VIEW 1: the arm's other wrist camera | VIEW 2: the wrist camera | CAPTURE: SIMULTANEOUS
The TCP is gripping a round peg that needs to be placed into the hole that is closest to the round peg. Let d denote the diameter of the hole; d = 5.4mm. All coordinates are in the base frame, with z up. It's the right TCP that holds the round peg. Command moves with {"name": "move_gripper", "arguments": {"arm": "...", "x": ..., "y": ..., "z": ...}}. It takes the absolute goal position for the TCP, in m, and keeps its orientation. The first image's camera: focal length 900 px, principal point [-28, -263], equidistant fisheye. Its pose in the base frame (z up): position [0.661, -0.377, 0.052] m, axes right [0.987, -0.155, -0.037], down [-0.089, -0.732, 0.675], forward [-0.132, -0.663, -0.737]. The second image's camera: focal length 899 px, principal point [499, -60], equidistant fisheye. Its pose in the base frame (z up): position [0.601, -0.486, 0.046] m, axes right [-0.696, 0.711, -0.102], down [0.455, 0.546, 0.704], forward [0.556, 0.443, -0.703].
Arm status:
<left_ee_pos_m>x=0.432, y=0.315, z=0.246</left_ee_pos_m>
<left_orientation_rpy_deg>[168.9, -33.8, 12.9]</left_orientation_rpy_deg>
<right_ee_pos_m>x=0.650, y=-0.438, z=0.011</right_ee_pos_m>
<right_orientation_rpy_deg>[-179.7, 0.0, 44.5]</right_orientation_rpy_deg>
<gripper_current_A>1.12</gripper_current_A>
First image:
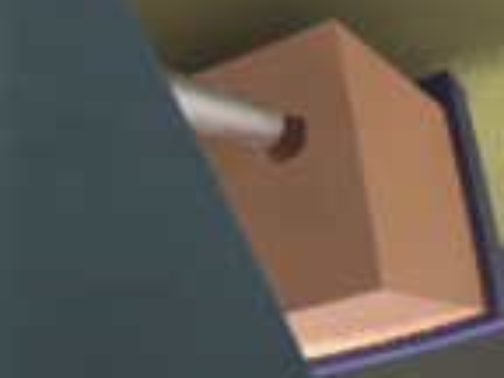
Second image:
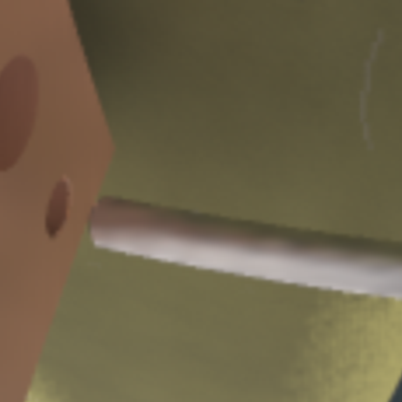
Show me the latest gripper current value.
1.12 A

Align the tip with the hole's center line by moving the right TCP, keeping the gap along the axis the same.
{"name": "move_gripper", "arguments": {"arm": "right", "x": 0.650, "y": -0.438, "z": 0.011}}
